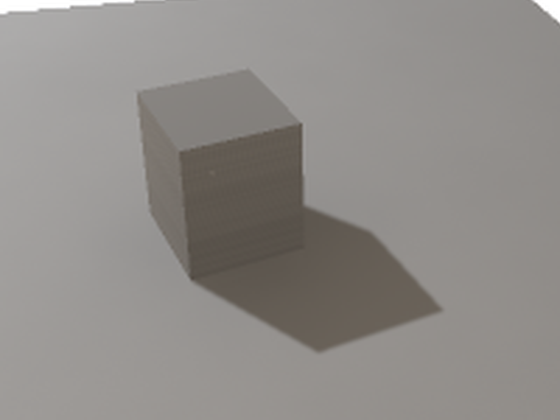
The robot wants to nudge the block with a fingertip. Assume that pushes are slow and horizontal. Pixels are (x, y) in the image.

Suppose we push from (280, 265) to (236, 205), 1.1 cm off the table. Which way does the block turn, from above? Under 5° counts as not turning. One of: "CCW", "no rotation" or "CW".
no rotation
